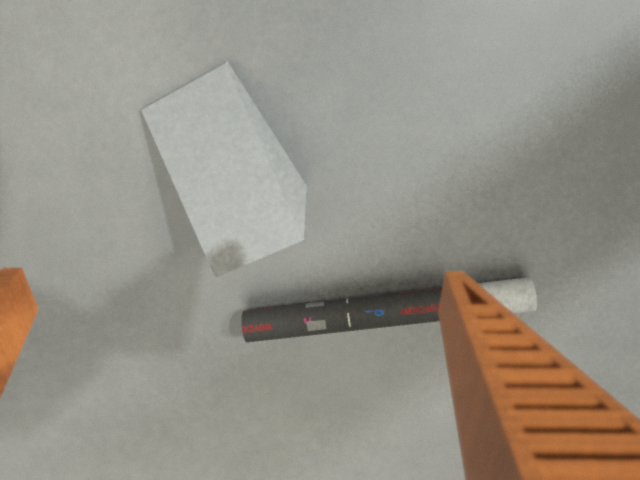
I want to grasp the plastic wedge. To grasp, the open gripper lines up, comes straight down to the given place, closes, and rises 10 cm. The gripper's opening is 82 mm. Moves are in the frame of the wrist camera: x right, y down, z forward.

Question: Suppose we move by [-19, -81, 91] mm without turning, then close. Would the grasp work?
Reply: No.

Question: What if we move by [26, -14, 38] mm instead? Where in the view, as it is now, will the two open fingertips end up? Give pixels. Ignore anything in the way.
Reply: [200, 223] and [509, 225]

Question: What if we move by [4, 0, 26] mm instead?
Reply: [100, 280] and [436, 282]

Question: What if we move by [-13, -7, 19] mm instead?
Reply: [13, 251] and [367, 254]
